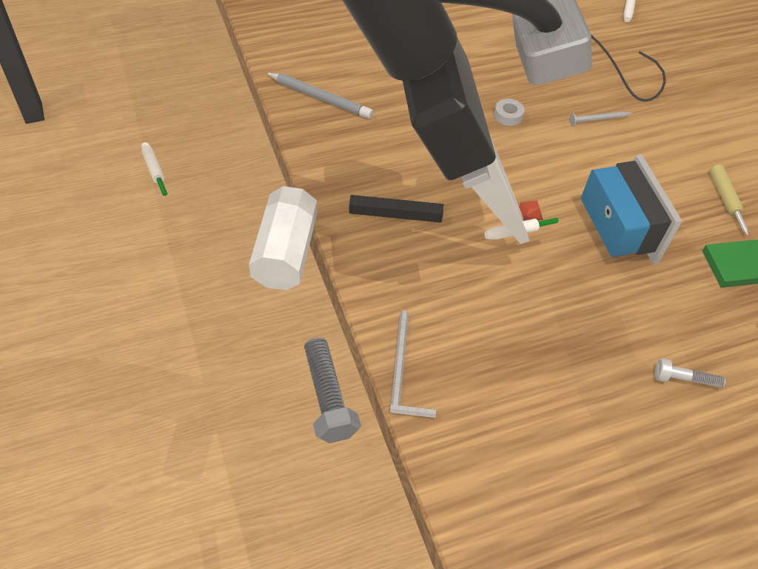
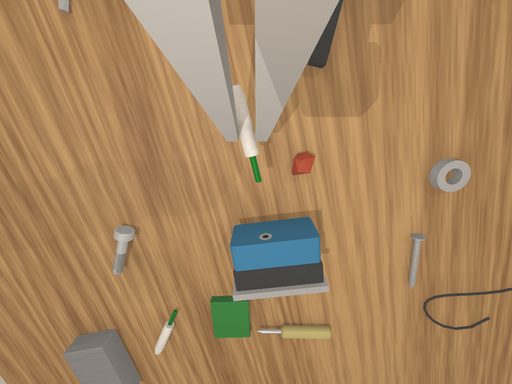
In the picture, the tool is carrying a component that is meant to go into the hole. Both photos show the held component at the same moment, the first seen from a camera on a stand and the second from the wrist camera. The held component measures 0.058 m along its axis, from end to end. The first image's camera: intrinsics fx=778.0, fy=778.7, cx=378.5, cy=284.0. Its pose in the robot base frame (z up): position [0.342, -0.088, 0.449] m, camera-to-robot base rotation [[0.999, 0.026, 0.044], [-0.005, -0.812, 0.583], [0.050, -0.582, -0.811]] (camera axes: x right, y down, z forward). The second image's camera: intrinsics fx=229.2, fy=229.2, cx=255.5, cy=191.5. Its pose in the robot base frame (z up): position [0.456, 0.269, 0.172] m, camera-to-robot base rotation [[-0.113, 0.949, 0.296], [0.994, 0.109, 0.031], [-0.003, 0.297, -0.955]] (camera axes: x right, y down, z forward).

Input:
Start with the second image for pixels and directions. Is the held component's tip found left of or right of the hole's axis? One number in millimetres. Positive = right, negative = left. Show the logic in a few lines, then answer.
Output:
Tip at (258, 181), hole at (265, 236)
Gap along the axis ≈ 39.6 mm
Pushed straight in, it lands at (265, 236)
Its miss has a component of 0.2 px right
Scale that way ≈ 1.44 px/mm
Offset = 0.2 / 1.44 = 0.1 mm
Final answer: +0.1
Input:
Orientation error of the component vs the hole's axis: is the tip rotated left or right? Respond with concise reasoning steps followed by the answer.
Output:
Tip at (258, 181)
50 mm back along its center line: (238, 100)
If it were straight, that would be at (248, 98)
The difference has a component of 10.3 px left
At about 1.75 px/mm, that's 10.3 / 1.75 = 5.9 mm
Its rear end leans asin(5.9 / 50) = 7° that way, so its tip points right
Final answer: right
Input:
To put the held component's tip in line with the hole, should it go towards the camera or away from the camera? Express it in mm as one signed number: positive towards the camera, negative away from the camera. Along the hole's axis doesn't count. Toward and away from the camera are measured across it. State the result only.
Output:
+0.1
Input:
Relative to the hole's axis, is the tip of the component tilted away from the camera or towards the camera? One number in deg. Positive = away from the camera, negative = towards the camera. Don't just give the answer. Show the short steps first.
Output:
If it were straight, the component would be seen about 75° from end-on
It's seen about 71° from end-on
Its rear end leans 75 - 71 = 4° towards the camera, so its tip points away from the camera
Final answer: +4
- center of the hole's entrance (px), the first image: (608, 211)
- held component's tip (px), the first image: (557, 220)
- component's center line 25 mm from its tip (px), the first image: (527, 226)
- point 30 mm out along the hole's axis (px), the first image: (569, 218)
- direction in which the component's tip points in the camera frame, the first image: [0.93, -0.21, 0.31]
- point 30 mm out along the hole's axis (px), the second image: (260, 195)
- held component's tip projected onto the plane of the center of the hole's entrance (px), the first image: (608, 211)
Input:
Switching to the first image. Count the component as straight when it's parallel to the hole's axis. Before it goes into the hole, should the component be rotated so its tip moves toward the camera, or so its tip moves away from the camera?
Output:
It should be rotated so its tip moves toward the camera.
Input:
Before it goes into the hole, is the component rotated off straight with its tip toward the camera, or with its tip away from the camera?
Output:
It's rotated with its tip away from the camera.
